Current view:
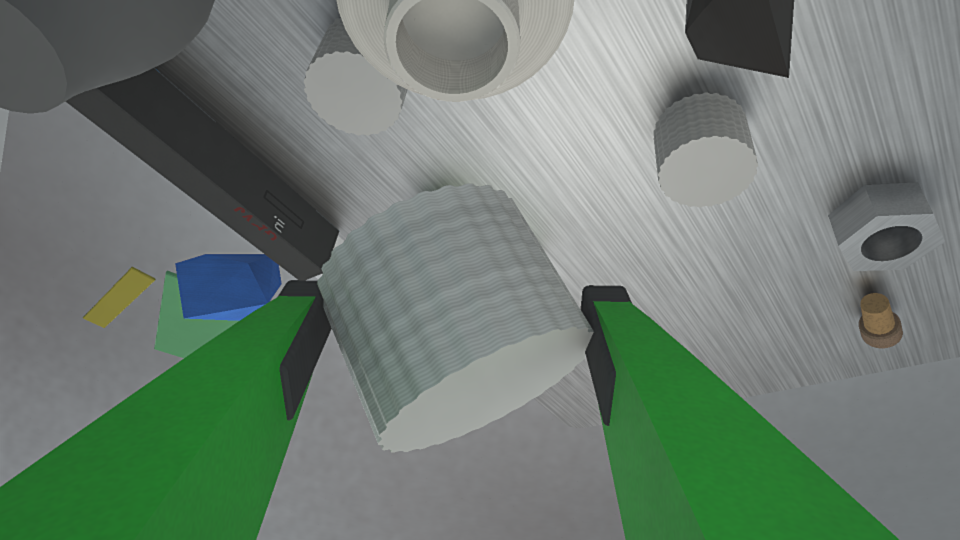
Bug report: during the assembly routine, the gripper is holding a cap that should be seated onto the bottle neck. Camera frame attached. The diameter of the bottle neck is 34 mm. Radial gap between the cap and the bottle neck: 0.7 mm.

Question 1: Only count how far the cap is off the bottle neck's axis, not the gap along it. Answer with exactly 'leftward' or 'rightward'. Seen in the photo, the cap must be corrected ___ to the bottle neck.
rightward
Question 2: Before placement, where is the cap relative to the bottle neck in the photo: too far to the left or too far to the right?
It's too far to the left.
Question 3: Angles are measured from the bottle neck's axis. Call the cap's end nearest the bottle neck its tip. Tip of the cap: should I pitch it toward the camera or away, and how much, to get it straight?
Away, 6°
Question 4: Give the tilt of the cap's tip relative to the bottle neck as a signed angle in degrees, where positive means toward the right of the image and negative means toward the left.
-28°
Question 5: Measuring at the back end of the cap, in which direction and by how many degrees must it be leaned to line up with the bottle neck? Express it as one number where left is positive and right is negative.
+28°
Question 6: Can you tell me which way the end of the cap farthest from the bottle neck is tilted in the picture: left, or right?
Right
